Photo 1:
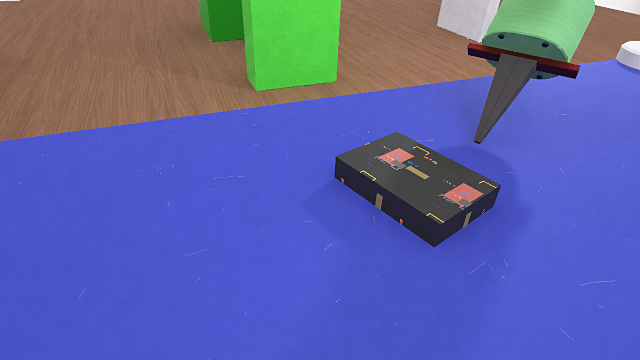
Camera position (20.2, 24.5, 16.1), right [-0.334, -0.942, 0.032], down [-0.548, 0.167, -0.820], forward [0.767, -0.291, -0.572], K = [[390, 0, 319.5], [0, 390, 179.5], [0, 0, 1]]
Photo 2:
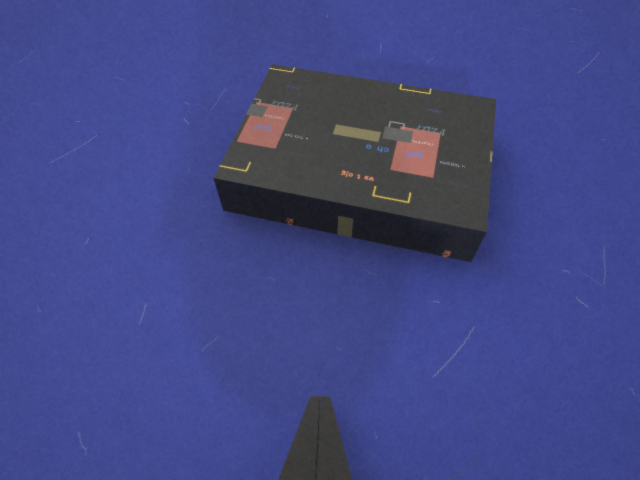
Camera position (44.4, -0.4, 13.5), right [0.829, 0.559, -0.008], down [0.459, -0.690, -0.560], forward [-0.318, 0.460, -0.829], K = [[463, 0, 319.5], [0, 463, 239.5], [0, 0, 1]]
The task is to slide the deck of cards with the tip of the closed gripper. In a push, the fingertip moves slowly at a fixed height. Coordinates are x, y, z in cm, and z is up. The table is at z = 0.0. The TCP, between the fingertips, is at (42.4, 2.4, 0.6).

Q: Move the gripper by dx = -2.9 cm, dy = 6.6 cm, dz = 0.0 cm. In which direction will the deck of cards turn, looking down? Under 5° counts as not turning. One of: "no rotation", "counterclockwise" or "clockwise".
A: no rotation
